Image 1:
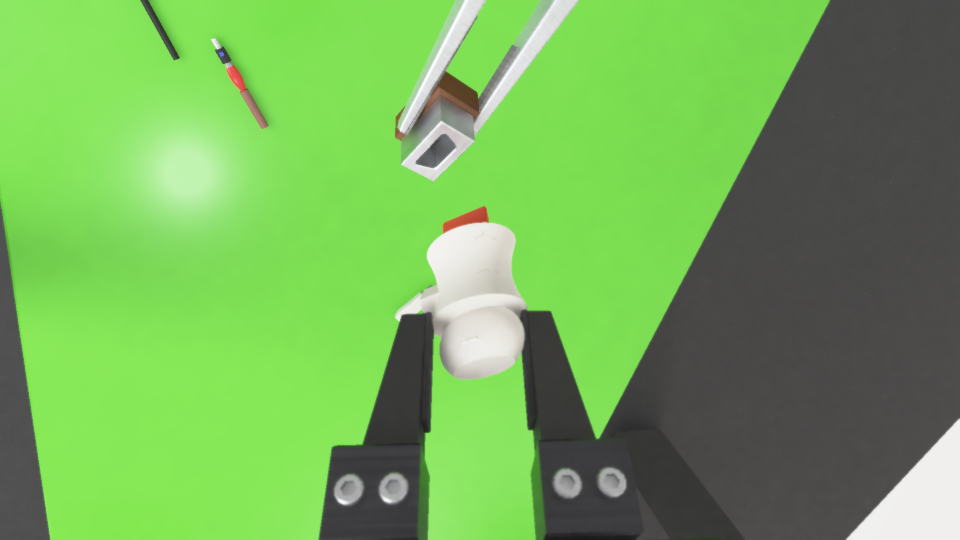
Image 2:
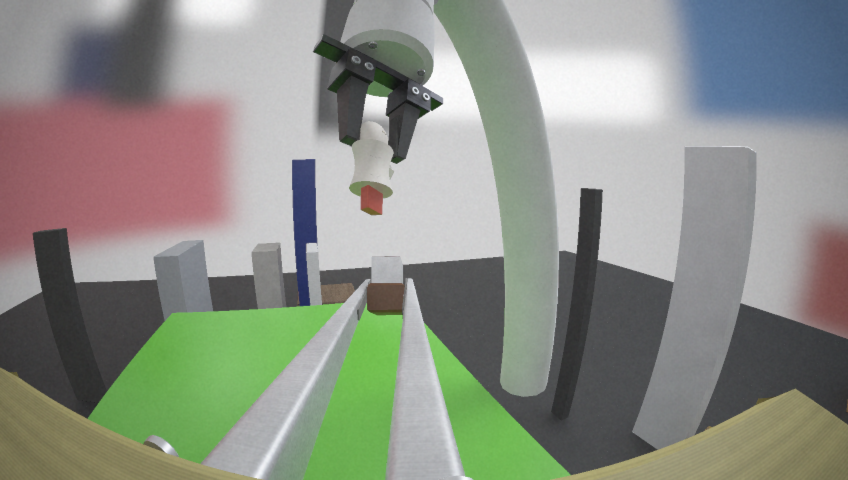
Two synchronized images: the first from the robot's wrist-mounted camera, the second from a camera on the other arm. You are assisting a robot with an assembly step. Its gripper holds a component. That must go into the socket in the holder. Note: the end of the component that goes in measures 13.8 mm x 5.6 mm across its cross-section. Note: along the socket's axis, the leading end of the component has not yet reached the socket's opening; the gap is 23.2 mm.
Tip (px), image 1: (467, 219)
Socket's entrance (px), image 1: (437, 154)
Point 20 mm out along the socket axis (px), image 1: (438, 204)
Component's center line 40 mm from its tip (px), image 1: (481, 345)
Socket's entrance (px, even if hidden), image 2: (388, 261)
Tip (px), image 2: (370, 211)
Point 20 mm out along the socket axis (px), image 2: (388, 219)
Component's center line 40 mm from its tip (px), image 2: (373, 138)
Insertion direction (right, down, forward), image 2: [0.02, 0.96, -0.27]
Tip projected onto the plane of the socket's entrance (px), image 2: (369, 260)
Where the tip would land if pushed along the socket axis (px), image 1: (463, 161)

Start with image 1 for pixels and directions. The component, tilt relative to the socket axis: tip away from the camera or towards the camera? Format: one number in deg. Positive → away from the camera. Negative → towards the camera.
+2

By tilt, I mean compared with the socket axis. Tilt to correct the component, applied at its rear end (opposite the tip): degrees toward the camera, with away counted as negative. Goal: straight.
-2°

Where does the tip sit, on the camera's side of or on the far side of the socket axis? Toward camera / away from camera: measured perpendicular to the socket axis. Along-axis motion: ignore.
Far side

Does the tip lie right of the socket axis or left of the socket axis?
Right

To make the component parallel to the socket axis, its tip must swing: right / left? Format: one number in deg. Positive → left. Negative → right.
-2

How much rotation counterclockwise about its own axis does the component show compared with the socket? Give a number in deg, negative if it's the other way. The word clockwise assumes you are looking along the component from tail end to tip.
-24

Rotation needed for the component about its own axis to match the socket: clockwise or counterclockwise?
Counterclockwise

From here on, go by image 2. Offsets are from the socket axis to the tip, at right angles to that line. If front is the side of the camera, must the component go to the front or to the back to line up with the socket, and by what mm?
To the back, 1.3 mm.

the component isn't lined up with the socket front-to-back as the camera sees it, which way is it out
forward, toward the camera
